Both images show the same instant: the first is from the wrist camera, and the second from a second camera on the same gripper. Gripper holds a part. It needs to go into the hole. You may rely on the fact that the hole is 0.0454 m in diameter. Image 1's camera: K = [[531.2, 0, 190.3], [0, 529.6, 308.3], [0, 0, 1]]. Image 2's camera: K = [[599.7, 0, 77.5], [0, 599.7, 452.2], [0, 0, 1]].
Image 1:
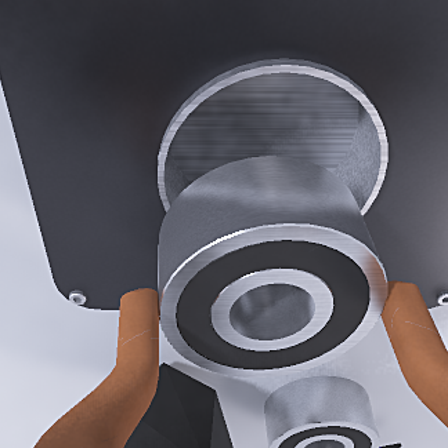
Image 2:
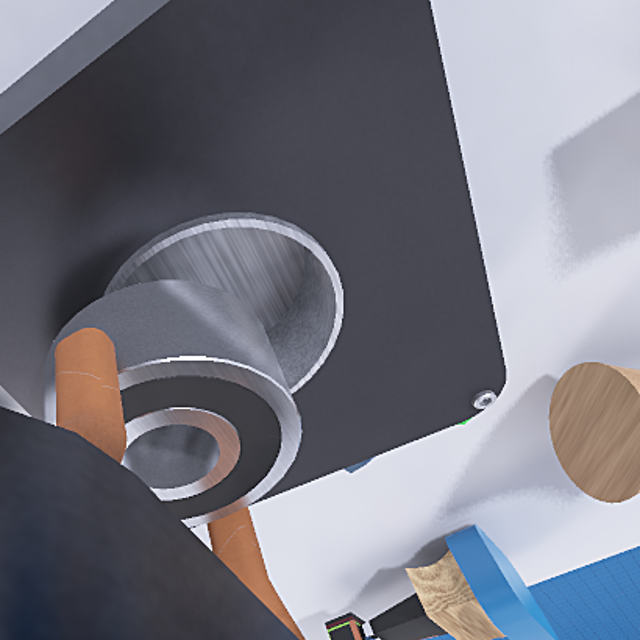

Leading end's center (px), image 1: (258, 244)
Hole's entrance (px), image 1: (270, 179)
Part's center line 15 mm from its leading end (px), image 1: (267, 292)
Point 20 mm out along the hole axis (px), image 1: (281, 240)
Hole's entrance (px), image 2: (217, 337)
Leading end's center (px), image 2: (155, 379)
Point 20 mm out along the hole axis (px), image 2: (237, 404)
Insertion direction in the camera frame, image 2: [-0.02, -0.72, 0.69]
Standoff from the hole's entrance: 5 mm
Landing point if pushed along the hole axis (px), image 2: (152, 363)
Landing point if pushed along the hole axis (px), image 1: (256, 228)

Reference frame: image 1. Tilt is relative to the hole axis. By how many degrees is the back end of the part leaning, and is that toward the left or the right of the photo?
2°, toward the right.

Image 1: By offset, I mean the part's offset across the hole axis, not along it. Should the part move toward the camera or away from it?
toward

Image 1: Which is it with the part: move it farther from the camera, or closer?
Move it closer to the camera, 13 mm.

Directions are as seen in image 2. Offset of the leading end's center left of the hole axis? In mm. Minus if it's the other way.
13
